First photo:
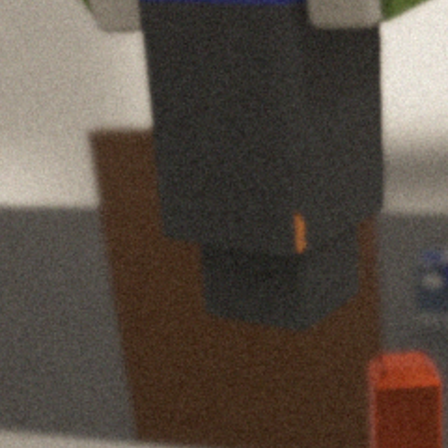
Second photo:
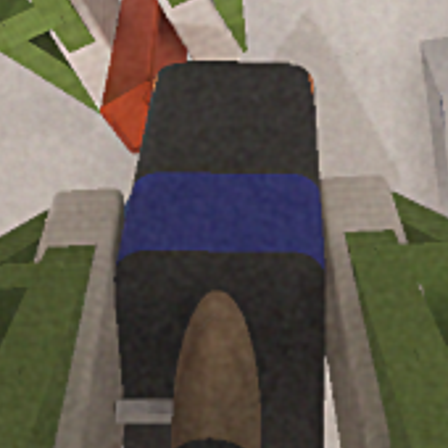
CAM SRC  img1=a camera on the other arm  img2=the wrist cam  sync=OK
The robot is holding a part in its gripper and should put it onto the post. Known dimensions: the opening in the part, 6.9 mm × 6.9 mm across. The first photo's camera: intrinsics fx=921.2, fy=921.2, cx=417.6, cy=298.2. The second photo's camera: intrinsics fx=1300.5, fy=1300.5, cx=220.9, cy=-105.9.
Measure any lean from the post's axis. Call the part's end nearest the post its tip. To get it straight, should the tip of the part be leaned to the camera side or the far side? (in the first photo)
Lean it 3° to the camera side.
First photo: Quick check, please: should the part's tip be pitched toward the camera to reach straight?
Yes
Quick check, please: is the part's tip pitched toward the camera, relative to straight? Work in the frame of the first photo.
No
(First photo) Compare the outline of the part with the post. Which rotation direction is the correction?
Counterclockwise
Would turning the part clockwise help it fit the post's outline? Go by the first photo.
No.
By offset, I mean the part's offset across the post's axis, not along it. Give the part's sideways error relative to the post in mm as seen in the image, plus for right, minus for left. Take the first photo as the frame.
-10.9 mm
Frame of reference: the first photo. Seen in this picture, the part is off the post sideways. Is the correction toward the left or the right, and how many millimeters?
Toward the right, 10.9 mm
